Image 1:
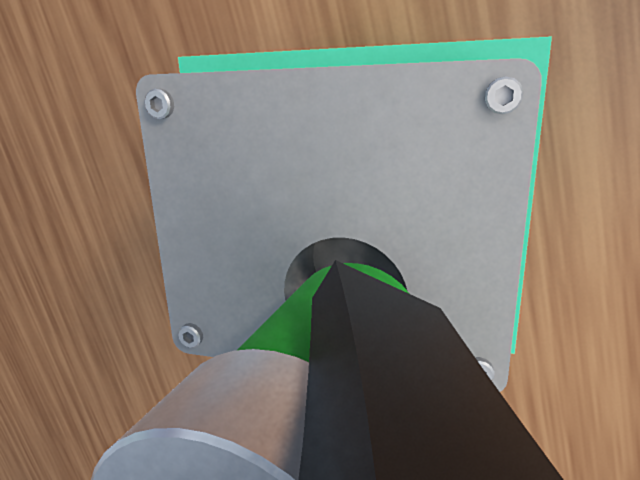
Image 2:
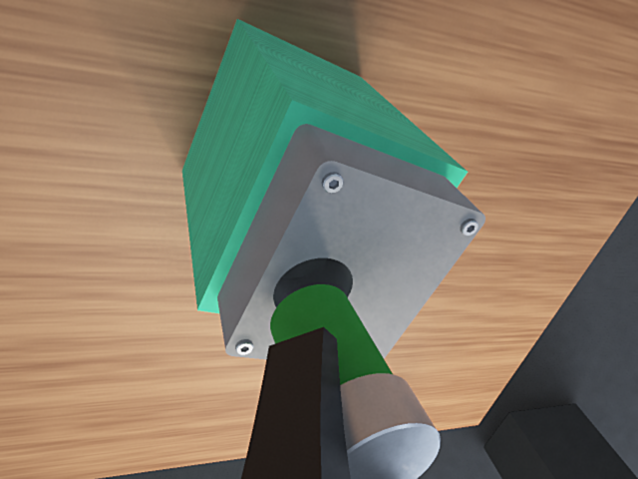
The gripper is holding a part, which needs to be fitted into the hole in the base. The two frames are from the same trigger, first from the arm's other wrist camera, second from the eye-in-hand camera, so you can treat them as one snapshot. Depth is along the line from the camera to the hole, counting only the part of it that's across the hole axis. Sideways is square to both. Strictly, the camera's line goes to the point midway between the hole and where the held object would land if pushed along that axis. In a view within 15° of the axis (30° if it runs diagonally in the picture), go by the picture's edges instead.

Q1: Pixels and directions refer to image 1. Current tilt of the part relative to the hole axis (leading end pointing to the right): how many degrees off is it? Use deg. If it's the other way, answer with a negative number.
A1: 4
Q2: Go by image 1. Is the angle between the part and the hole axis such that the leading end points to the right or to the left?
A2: right
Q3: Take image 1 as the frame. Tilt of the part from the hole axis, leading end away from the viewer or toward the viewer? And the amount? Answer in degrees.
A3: 1° away
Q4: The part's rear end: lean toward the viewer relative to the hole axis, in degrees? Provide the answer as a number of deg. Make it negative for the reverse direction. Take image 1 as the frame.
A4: 1
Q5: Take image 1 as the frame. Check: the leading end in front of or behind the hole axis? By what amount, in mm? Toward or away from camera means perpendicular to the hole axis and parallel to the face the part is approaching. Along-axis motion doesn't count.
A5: 0.1 mm behind
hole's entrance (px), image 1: [344, 298]
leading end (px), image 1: [355, 327]
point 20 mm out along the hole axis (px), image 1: [317, 350]
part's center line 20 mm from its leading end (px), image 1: [320, 387]
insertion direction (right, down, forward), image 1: [0.27, -0.31, 0.91]
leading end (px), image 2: [310, 317]
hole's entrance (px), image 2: [313, 290]
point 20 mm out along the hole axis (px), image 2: [333, 338]
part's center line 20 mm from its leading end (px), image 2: [334, 367]
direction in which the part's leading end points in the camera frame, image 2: [-0.33, -0.54, 0.77]
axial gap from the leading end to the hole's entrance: 8.2 mm
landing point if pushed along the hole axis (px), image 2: [303, 299]
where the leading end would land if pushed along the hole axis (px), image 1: [363, 307]
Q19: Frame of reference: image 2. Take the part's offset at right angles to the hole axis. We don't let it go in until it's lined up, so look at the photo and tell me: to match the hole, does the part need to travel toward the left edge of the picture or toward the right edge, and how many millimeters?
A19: Toward the right edge, 3.9 mm
